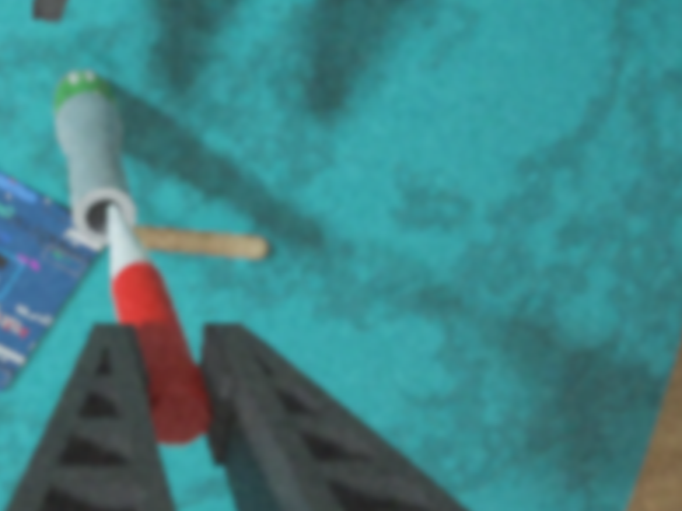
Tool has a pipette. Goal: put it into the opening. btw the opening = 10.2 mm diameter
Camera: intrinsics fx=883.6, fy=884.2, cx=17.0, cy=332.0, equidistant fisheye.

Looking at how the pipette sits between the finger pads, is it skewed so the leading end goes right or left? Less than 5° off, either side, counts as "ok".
ok
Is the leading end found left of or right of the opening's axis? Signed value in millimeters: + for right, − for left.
2.6
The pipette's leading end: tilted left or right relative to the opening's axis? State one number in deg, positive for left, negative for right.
2
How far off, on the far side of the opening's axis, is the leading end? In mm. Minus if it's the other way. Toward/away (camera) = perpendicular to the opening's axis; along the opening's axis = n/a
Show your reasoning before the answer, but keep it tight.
Leading end at (114, 209), opening at (104, 217)
Gap along the axis ≈ 10.3 mm
Pushed straight in, it lands at (110, 192)
Its miss has a component of 22.8 px towards the camera
Scale that way ≈ 3.69 px/mm
Offset = 22.8 / 3.69 = 6.2 mm
Answer: -6.2
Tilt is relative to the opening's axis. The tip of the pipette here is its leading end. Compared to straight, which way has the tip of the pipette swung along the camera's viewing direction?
Away from the camera
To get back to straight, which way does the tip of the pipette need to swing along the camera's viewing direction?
Toward the camera
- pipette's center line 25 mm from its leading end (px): (126, 246)
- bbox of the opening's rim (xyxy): [84, 198, 124, 235]
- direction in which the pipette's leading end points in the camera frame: [0.00, -0.44, 0.90]
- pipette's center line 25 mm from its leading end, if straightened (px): (123, 256)
